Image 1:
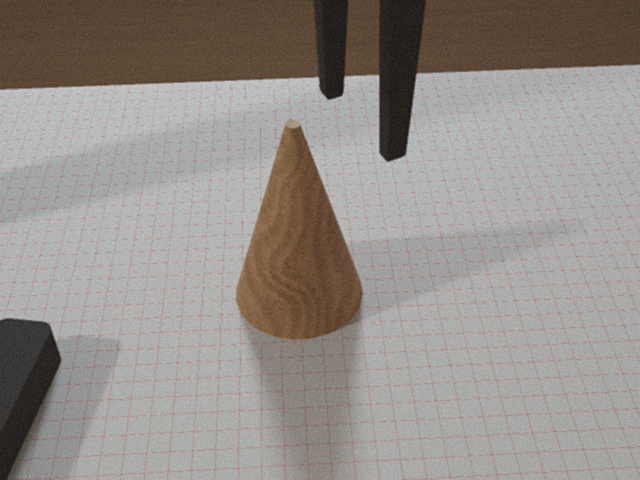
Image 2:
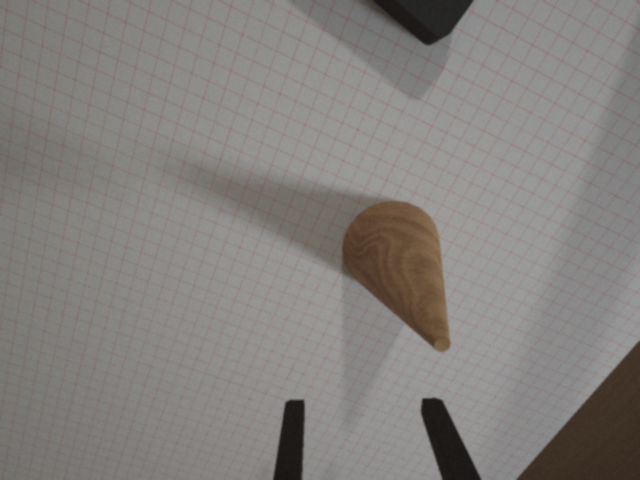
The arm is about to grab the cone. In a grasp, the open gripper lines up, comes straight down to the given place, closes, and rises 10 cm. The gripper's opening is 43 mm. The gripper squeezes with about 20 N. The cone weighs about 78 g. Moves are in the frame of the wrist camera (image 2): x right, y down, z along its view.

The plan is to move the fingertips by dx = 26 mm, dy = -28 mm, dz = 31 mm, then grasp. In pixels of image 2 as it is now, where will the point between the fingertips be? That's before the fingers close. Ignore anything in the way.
(411, 312)

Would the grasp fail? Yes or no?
No

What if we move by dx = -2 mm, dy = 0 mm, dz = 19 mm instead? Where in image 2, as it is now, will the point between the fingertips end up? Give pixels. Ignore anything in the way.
(353, 385)

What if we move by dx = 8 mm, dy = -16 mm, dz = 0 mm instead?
(384, 362)
